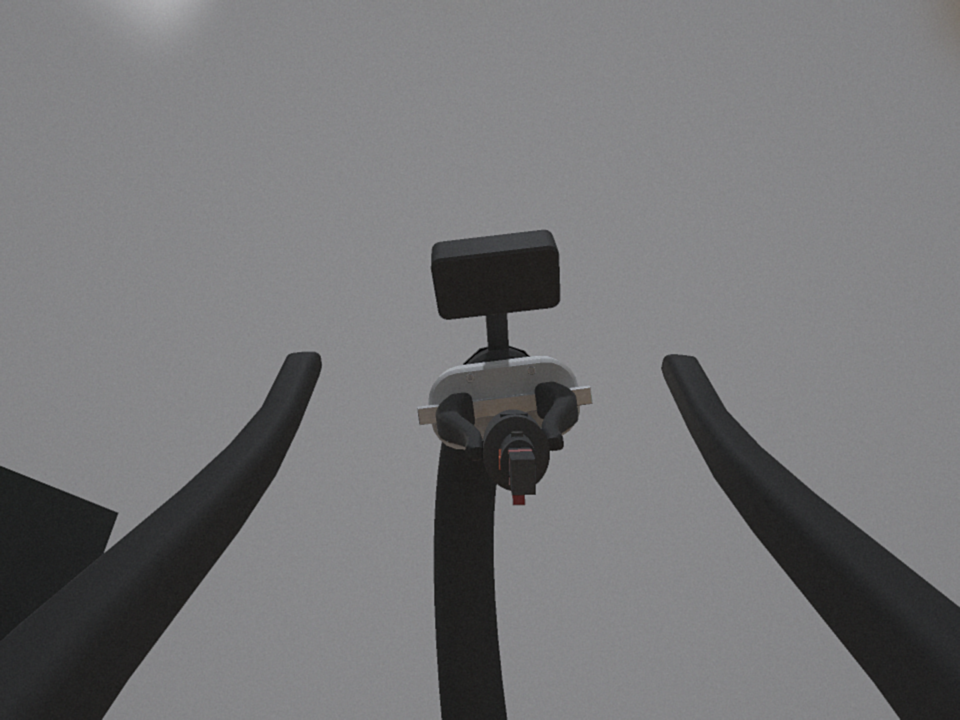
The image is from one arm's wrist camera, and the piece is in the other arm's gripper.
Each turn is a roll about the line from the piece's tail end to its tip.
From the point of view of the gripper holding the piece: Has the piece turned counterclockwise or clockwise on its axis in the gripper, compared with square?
counterclockwise

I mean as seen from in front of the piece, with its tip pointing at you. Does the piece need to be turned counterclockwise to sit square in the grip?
yes

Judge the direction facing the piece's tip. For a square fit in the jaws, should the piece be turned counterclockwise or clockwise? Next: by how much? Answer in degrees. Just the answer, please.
6 deg counterclockwise
